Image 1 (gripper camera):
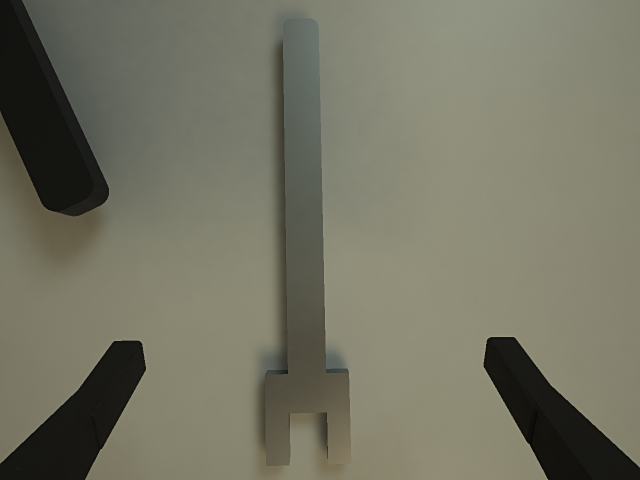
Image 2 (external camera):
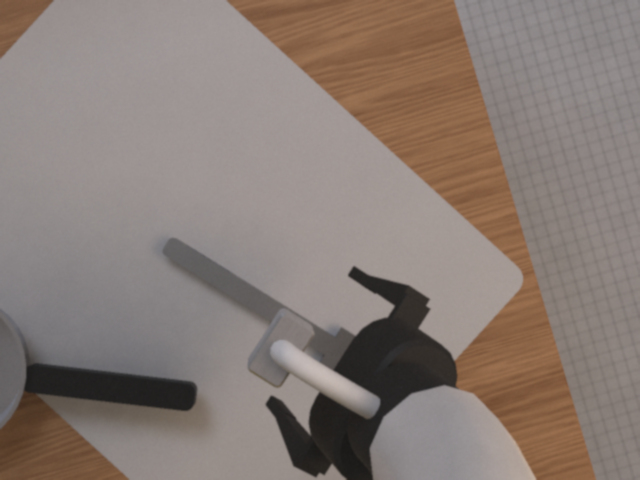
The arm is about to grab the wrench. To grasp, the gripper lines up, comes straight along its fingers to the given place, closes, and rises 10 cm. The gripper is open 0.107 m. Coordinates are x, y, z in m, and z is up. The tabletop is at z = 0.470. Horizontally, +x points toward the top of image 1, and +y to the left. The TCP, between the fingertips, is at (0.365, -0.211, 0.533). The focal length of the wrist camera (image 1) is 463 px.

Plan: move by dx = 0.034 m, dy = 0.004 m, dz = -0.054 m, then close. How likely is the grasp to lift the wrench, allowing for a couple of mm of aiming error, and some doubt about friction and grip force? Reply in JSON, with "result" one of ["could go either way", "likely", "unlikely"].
{"result": "could go either way"}

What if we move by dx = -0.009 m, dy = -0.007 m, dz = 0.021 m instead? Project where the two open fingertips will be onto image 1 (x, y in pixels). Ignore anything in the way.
(140, 405) and (540, 400)

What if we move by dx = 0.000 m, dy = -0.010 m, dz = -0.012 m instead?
(186, 349) and (499, 346)
